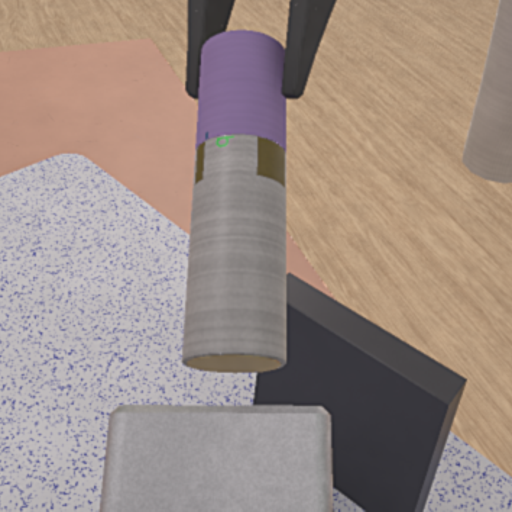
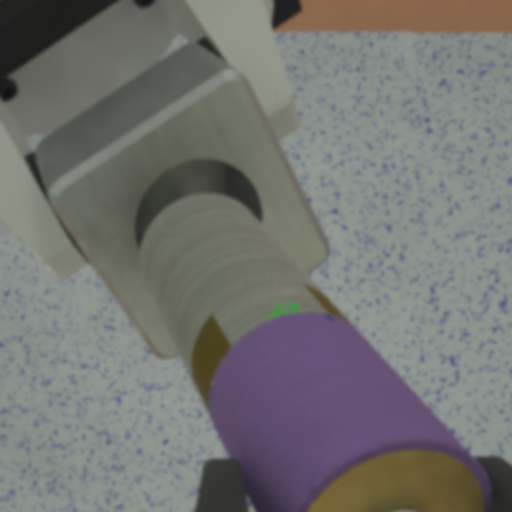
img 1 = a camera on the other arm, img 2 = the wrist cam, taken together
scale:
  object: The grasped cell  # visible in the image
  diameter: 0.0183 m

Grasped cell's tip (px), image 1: (234,365)
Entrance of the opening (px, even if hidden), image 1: (218,417)
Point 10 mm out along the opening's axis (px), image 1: (221,356)
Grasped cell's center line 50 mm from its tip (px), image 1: (242,113)
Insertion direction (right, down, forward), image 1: [0.01, 0.88, -0.47]
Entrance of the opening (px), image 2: (199,224)
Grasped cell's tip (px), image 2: (201,254)
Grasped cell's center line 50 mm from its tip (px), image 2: (325,438)
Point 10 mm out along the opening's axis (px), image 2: (216,247)
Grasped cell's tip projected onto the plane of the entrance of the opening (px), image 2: (187,234)
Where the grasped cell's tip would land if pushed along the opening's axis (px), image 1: (232,418)
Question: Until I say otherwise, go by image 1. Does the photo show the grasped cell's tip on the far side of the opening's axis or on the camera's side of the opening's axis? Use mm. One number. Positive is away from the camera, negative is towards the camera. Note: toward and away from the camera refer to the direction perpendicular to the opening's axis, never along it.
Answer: 0.4
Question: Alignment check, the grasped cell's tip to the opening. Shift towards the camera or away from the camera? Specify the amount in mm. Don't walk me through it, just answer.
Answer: Towards, 0.4 mm
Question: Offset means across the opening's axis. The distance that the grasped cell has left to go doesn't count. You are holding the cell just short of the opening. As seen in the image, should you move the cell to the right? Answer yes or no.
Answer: No
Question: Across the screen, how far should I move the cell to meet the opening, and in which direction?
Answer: 2.3 mm to the left
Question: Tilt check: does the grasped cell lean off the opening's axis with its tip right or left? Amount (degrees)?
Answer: 0 deg
